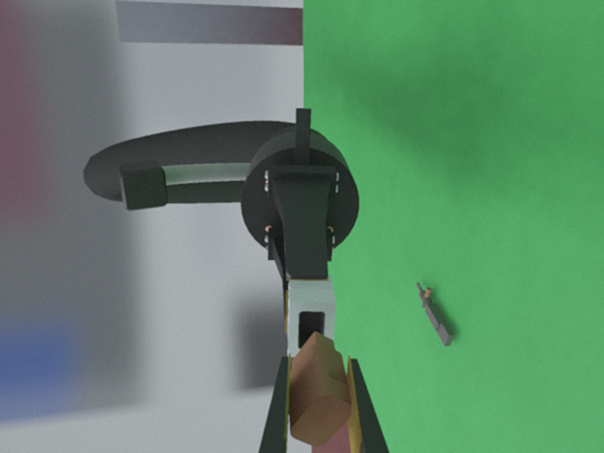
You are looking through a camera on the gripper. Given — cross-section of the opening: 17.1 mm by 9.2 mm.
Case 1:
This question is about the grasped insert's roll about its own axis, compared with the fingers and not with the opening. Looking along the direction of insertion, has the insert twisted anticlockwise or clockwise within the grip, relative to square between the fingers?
clockwise

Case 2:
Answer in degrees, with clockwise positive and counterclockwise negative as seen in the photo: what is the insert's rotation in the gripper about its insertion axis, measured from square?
+32°

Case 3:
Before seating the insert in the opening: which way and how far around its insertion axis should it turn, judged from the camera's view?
counterclockwise 31°

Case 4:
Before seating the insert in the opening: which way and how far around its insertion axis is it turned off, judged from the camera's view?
clockwise 31°

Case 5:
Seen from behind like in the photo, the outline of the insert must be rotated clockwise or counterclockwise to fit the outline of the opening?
counterclockwise

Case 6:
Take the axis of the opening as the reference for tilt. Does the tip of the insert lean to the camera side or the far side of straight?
It leans to the camera side, by 2°.

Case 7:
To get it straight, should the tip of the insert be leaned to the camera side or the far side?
Lean it 2° to the far side.

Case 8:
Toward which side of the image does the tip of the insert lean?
Left

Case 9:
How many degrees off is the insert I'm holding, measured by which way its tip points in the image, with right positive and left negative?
-2°

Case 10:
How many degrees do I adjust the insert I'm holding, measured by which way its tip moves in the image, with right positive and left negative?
2°
